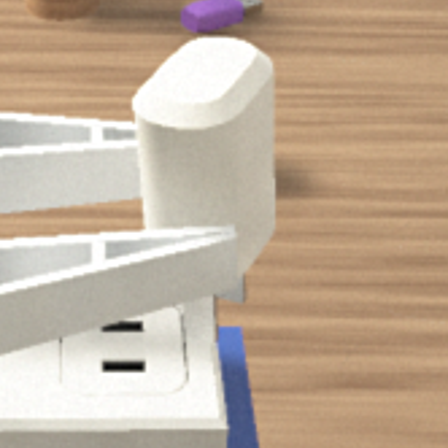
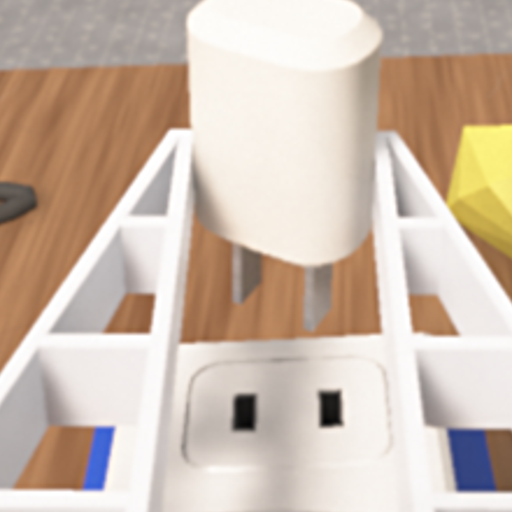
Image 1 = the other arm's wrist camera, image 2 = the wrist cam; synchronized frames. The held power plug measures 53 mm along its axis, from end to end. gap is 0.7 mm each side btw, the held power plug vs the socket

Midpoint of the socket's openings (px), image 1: (122, 345)
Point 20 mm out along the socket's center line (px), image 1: (122, 258)
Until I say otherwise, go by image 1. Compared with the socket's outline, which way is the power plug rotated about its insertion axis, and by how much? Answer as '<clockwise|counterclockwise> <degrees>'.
clockwise 29
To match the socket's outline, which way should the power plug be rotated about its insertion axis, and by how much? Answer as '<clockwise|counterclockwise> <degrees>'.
counterclockwise 29
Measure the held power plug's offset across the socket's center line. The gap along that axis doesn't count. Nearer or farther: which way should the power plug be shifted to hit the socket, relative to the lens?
Nearer
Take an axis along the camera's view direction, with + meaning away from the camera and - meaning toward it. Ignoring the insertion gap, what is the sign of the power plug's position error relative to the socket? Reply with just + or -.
+
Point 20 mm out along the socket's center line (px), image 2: (279, 298)
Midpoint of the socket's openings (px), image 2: (287, 410)
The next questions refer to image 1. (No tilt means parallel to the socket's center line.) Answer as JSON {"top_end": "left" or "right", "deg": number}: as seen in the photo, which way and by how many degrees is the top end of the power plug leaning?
{"top_end": "left", "deg": 5}
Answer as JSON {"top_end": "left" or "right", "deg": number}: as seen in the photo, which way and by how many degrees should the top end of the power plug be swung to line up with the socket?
{"top_end": "right", "deg": 5}
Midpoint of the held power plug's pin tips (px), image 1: (216, 318)
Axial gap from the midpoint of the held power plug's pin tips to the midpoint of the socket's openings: 5.7 mm
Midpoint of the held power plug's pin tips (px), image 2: (282, 306)
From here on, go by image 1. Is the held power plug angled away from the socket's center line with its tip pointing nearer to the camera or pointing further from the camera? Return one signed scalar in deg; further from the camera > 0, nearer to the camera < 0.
4
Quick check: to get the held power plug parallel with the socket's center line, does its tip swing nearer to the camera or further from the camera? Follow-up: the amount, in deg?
Nearer, 4°
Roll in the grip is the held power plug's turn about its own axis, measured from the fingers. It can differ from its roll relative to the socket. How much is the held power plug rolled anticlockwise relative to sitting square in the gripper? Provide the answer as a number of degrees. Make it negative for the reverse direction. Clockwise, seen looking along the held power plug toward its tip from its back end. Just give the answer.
-29
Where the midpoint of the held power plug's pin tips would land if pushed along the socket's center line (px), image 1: (214, 342)
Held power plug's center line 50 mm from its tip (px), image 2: (284, 28)
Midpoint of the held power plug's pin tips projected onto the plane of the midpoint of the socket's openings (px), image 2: (284, 336)
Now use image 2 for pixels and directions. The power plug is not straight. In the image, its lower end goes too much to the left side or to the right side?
left
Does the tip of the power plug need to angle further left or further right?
Further right
